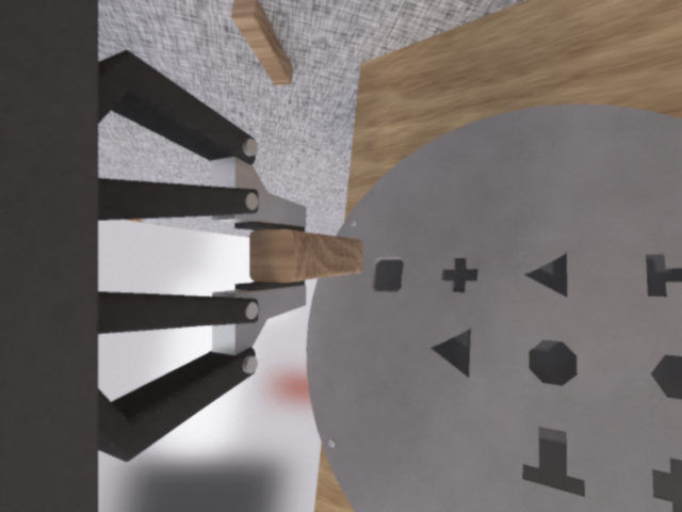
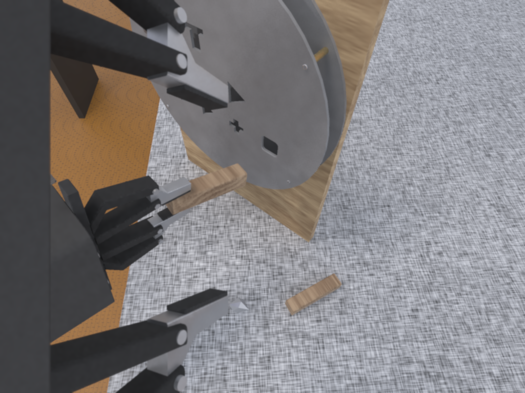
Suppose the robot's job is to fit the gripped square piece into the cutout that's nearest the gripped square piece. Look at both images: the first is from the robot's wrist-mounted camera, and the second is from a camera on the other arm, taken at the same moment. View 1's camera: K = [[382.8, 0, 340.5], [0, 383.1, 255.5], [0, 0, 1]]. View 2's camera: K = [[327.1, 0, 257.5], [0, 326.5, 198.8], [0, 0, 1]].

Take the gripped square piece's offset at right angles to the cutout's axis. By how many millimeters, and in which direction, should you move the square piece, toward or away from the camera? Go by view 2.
1.6 mm toward the camera

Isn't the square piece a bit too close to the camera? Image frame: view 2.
No

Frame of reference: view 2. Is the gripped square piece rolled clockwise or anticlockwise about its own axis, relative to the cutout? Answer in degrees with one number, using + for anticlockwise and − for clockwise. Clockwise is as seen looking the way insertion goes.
0

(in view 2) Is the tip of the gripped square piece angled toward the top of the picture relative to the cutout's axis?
no

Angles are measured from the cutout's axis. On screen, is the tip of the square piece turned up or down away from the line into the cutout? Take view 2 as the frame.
down
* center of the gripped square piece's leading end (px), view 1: [346, 255]
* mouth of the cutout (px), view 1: [387, 274]
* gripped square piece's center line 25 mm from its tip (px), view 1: [326, 255]
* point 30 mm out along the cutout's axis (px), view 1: [359, 264]
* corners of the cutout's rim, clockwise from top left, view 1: [374, 259], [402, 258], [400, 290], [372, 290]
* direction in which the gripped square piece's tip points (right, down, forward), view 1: [0.36, 0.00, 0.93]
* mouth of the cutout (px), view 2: [269, 146]
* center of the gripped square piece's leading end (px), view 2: [241, 174]
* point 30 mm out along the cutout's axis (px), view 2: [249, 165]
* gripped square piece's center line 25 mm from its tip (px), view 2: [217, 183]
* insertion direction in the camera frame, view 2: [0.63, -0.64, 0.44]
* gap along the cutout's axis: 41.5 mm
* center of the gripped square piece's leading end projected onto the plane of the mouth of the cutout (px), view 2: [269, 148]
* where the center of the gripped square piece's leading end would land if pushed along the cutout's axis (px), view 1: [387, 271]

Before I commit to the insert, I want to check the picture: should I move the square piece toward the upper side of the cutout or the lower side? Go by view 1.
Move it toward the lower side in the picture.

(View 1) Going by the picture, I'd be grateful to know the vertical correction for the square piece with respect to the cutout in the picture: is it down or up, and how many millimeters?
Down, 1.8 mm

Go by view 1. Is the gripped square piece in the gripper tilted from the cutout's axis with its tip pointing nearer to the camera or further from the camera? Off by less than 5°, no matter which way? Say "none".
further

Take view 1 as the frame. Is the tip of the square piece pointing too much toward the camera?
No
